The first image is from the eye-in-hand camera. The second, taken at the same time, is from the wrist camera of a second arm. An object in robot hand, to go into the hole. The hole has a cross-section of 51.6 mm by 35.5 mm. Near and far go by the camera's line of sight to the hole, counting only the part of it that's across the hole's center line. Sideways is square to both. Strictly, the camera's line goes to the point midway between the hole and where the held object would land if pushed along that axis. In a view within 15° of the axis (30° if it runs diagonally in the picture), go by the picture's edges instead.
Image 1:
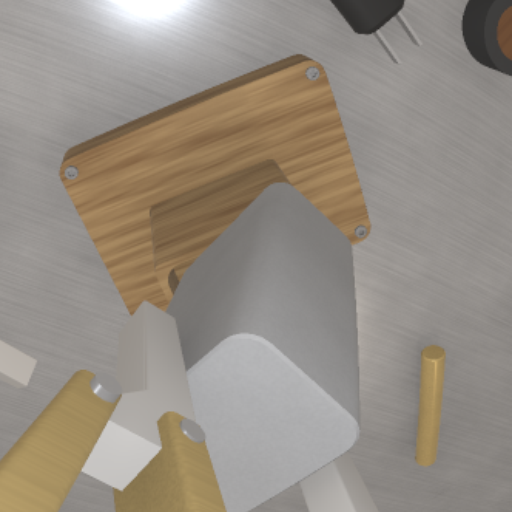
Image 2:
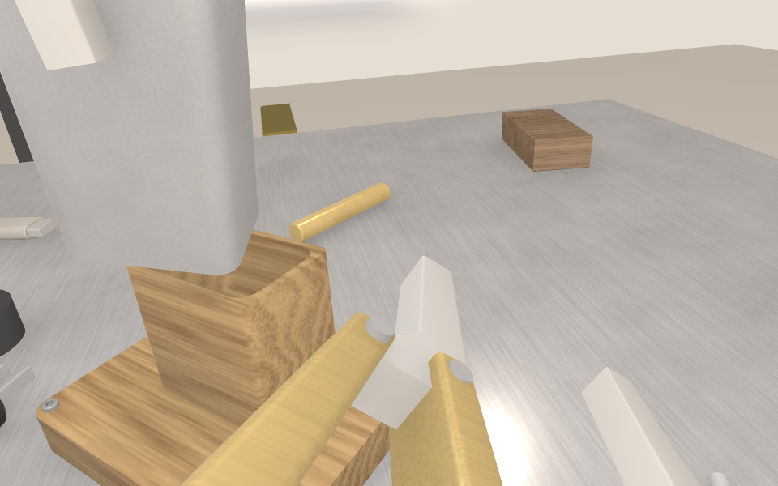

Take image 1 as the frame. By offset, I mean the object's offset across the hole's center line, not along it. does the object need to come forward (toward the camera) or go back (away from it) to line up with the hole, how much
back, 13.6 mm
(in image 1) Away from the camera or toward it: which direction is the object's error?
Toward the camera.
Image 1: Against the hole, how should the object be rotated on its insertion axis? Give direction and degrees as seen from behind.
Clockwise 29°
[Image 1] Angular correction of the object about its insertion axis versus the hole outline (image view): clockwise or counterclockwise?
clockwise
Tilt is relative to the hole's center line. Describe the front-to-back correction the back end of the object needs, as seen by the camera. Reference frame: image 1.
Leaning away from the camera
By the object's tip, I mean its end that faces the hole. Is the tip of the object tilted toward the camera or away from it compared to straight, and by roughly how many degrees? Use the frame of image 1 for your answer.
Away from the camera, 8°
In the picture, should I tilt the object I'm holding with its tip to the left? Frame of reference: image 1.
Yes
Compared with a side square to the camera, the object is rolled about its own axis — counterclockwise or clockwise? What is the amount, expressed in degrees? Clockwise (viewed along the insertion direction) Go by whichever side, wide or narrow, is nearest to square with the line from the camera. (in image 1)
32° clockwise
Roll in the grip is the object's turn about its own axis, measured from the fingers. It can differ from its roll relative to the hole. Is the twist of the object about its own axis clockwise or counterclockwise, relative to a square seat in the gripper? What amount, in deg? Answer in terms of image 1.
2° clockwise
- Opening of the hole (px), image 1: [249, 285]
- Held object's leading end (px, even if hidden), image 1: [265, 264]
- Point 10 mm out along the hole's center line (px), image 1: [254, 300]
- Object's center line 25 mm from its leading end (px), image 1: [256, 303]
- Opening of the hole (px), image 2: [226, 257]
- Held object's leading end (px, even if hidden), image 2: [169, 231]
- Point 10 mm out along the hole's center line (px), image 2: [221, 230]
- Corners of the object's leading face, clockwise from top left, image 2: [113, 191], [259, 208], [234, 277], [64, 258]
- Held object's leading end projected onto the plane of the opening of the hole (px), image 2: [179, 270]
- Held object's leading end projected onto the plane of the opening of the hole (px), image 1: [257, 245]
